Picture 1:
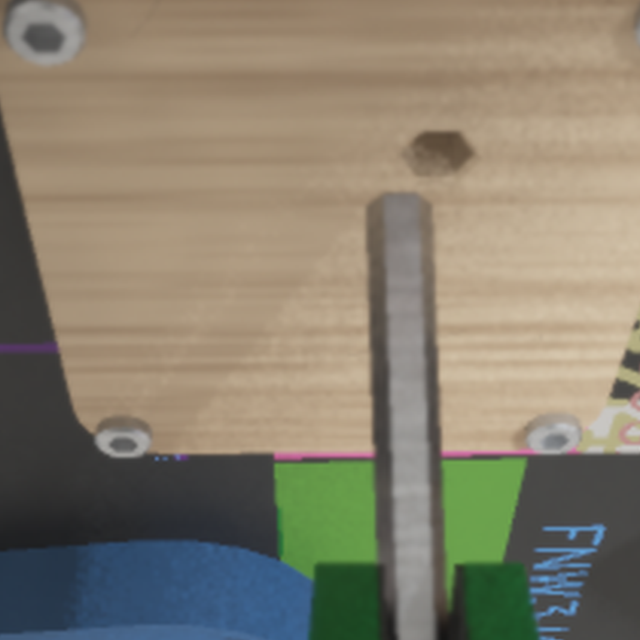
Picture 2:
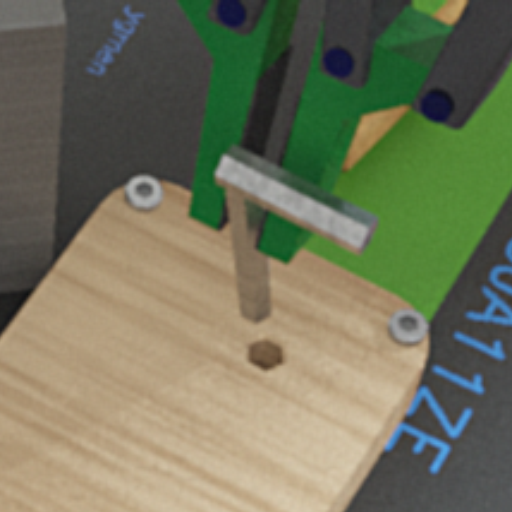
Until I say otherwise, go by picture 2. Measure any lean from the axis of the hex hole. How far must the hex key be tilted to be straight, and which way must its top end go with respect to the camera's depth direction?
17.5 degrees, top end away from the camera
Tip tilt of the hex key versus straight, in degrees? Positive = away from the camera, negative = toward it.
+17.5°
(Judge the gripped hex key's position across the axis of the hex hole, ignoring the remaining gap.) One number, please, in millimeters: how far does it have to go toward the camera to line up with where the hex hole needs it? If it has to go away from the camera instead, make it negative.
+3.6 mm
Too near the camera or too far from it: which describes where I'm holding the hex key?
Too far from it.
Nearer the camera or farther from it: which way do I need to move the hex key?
Nearer the camera.
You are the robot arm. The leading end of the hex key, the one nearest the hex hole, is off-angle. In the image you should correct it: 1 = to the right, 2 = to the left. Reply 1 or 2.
2
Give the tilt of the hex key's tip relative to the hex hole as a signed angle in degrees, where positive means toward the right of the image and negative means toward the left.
+5.2°
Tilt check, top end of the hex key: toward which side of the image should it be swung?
Right
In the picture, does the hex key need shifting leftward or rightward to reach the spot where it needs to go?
It needs shifting rightward.
